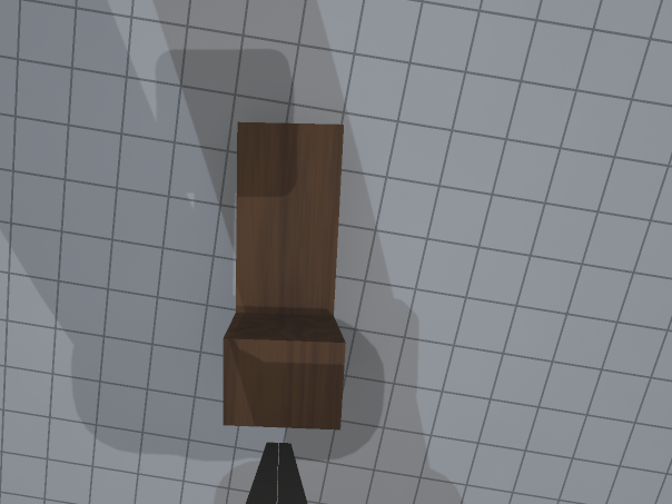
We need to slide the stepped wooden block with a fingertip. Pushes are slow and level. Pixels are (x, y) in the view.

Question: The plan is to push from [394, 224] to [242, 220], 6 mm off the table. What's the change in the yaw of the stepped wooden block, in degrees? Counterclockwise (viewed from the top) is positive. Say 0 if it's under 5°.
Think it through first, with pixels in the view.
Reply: In the view, it goes mostly left.
The center of mass is at [285, 301]. Projected to the push's height, it's at [285, 295].
The push's line passes above the center of mass.
Pushing left, above the center of mass, turns it counterclockwise.
Answer: 42
